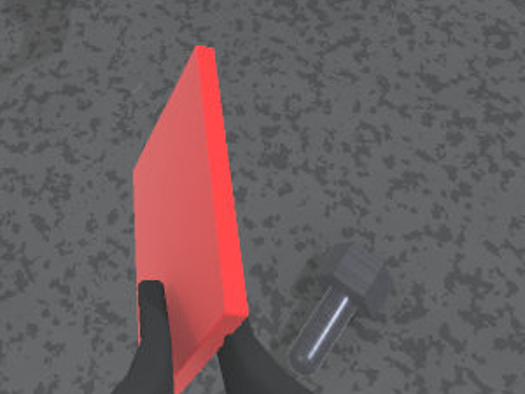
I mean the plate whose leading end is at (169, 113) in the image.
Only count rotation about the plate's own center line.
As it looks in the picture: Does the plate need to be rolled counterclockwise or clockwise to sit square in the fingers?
counterclockwise

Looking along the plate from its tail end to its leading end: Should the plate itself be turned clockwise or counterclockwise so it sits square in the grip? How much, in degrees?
counterclockwise, 16.9°

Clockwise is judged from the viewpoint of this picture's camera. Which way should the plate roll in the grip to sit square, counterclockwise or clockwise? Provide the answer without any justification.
counterclockwise

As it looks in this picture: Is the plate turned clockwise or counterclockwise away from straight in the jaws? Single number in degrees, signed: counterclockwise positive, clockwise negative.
-16.9
